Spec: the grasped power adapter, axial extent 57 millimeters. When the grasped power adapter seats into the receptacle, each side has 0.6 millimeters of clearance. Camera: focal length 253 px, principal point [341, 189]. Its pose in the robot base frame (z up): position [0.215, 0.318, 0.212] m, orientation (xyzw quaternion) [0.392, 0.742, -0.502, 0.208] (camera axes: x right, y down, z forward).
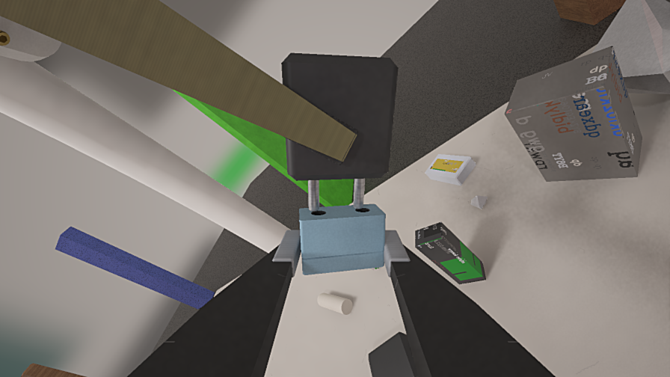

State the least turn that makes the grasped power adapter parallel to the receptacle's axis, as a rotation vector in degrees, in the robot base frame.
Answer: [5, -1, 5]
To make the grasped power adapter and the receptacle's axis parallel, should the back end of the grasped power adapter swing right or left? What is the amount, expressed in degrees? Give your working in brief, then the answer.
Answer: Tip at [336, 208]
50 mm back along its center line: [338, 80]
If it were straight, that would be at [334, 82]
The difference has a component of 4.4 px right
At about 2.73 px/mm, that's 4.4 / 2.73 = 1.6 mm
Its back end leans asin(1.6 / 50) = 2° that way, so its tip points left
=> left, 2°
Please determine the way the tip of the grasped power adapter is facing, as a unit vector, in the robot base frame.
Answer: [0.72, -0.15, -0.67]
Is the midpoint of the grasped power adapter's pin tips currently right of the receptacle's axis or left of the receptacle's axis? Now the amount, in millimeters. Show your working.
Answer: Tip at [336, 208], receptacle at [340, 211]
Gap along the axis ≈ 1.4 mm
Pushed straight in, it lands at [336, 211]
Its miss has a component of 4.4 px left
Scale that way ≈ 2.35 px/mm
Offset = 4.4 / 2.35 = 1.9 mm
=> left, 1.9 mm
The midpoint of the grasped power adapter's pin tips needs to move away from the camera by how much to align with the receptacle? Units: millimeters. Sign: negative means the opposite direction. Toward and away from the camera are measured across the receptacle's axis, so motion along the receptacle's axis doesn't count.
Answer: 0.3
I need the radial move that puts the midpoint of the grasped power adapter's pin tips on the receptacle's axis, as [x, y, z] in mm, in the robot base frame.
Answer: [-1.2, 0.4, -1.4]
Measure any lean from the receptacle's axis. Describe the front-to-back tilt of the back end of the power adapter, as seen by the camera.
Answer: Leaning toward the camera
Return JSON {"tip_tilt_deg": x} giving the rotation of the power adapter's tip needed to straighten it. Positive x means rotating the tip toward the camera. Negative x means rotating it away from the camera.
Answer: {"tip_tilt_deg": 7}
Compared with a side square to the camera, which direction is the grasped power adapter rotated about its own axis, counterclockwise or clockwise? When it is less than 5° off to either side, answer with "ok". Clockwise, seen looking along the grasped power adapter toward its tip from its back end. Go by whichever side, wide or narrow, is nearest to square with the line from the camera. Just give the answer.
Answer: counterclockwise
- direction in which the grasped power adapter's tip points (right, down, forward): [-0.02, 0.93, 0.35]
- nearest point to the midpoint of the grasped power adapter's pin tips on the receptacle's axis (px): [340, 208]
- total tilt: 7°
